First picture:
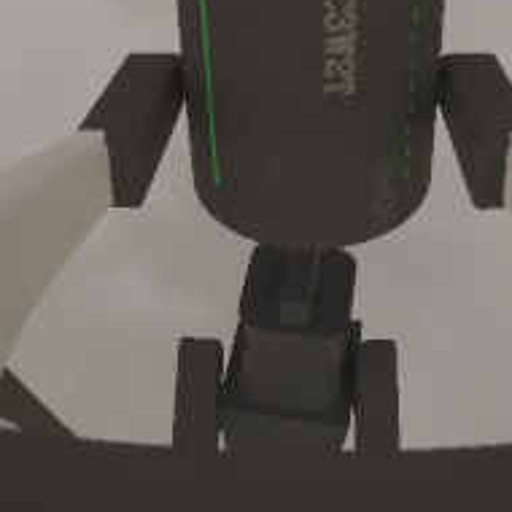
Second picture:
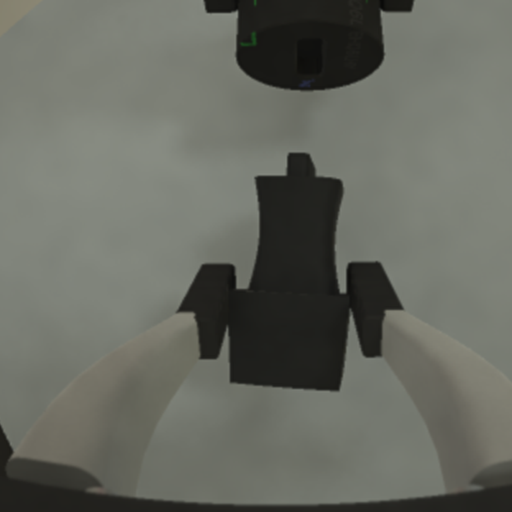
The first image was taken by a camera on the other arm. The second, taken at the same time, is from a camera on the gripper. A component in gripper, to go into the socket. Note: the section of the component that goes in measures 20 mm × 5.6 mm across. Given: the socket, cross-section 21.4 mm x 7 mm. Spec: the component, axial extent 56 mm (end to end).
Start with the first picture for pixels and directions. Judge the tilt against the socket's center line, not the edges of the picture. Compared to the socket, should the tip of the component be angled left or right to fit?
Left.
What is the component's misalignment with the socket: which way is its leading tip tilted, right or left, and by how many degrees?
Right, 4 degrees
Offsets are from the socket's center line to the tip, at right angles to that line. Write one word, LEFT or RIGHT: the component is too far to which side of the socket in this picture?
LEFT
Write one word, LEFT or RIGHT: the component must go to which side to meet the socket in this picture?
RIGHT
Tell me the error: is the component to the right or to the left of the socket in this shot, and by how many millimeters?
To the left, 2 millimeters
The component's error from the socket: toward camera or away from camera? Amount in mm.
Away from camera, 5 mm.
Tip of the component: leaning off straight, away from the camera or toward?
Toward
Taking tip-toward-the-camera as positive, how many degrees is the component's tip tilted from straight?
5 degrees
